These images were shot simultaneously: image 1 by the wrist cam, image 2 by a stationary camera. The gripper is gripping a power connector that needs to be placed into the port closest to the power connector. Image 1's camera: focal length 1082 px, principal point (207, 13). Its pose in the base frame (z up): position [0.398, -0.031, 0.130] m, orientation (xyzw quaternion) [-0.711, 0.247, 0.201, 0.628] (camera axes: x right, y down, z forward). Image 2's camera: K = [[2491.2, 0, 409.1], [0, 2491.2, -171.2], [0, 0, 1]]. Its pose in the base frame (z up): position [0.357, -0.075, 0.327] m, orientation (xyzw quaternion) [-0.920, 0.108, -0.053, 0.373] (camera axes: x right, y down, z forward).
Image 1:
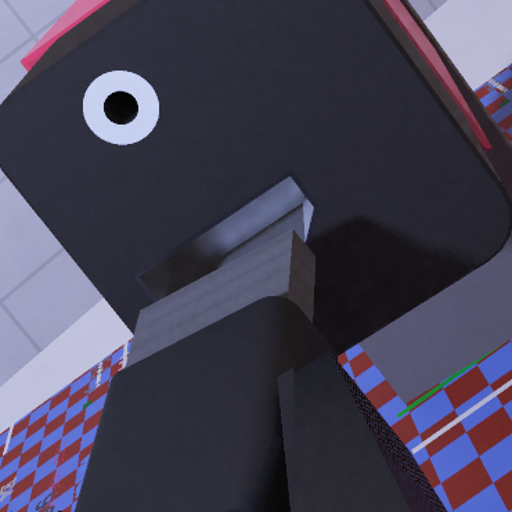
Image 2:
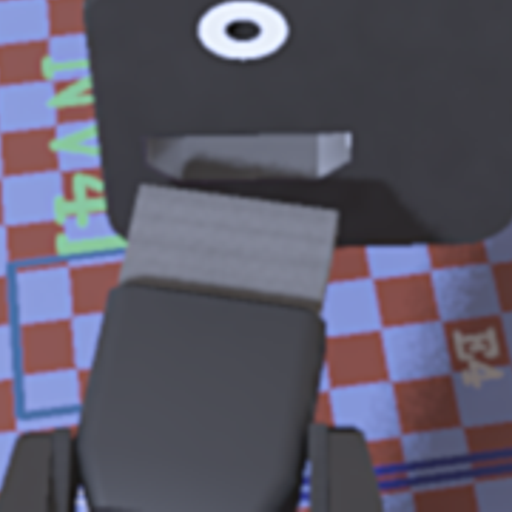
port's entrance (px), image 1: (233, 252)
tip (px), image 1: (233, 291)
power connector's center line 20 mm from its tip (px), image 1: (215, 413)
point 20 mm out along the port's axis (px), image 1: (225, 329)
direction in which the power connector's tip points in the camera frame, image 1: [0.12, -0.41, 0.90]
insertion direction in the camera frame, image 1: [0.06, -0.21, 0.98]
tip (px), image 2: (240, 212)
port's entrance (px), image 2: (249, 157)
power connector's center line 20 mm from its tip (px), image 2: (208, 368)
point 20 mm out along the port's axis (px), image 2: (247, 299)
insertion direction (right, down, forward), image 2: [-0.04, -0.72, 0.70]
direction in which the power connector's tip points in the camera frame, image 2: [0.14, -0.80, 0.59]
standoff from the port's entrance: 7 mm
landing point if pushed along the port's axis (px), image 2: (240, 167)
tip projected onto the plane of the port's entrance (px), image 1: (235, 268)
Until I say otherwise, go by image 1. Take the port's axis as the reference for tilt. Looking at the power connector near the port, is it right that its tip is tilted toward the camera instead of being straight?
Yes
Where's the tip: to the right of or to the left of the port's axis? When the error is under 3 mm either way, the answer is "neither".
neither
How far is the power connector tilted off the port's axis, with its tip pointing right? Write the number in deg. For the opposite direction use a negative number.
2
